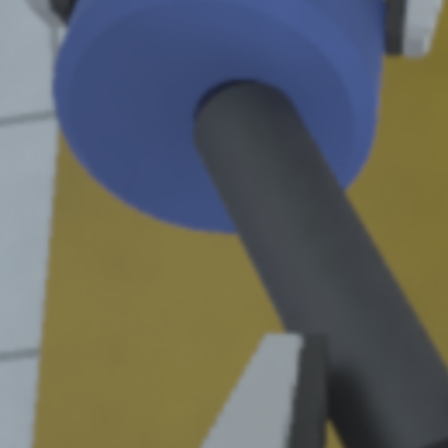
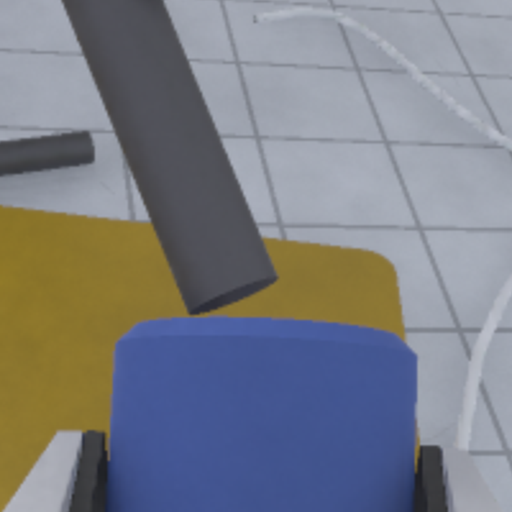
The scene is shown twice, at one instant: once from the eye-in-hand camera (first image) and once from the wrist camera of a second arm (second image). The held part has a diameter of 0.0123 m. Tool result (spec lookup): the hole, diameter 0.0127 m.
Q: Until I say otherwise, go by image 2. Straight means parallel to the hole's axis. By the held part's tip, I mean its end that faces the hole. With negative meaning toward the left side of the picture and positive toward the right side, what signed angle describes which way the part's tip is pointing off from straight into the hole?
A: +25°
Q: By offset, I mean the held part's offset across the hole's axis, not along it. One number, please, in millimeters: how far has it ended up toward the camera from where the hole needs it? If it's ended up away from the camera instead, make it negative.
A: +3 mm
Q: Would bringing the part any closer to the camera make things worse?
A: Yes
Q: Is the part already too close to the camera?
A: Yes
